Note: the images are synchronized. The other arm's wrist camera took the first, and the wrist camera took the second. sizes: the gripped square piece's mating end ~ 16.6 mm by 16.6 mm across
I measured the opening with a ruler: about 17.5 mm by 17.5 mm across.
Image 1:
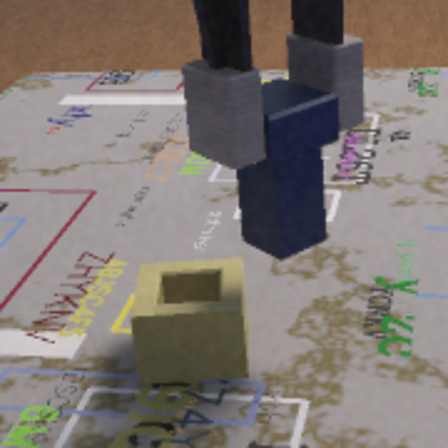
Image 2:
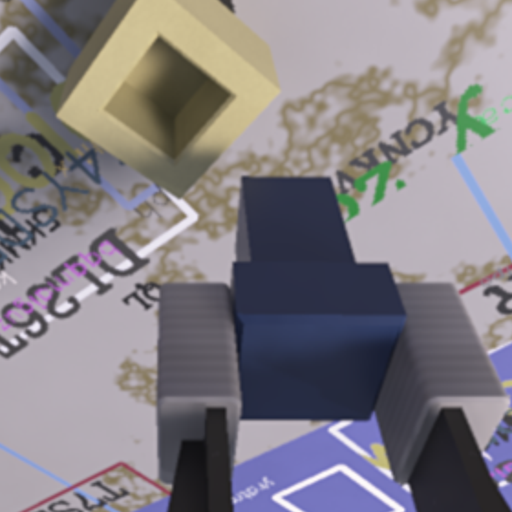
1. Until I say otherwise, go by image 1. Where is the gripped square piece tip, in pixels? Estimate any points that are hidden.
(284, 242)
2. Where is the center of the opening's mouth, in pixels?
(189, 285)
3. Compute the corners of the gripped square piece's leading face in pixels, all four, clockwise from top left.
(247, 243), (287, 226), (322, 242), (281, 260)
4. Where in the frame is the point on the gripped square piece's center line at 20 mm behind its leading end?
(280, 176)
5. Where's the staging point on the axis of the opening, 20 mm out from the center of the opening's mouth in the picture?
(182, 222)
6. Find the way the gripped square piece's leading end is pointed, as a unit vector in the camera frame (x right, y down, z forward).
[0.08, 0.91, 0.42]
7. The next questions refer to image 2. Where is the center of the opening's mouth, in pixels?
(166, 103)
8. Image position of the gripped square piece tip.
(280, 211)
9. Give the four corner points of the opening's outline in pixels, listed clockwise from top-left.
(158, 36), (231, 96), (174, 162), (102, 111)
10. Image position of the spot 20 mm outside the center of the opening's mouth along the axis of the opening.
(165, 157)
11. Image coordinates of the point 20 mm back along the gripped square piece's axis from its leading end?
(292, 277)
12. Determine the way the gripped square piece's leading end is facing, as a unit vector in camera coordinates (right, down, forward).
[0.01, -0.71, 0.70]
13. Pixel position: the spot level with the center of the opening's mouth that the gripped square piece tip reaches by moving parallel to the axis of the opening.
(274, 180)
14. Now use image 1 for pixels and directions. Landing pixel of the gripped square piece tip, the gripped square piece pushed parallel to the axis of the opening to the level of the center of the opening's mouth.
(286, 278)
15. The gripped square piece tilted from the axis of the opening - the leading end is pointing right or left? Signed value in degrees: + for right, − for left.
0
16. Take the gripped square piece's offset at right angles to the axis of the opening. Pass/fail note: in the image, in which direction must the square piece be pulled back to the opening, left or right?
Left
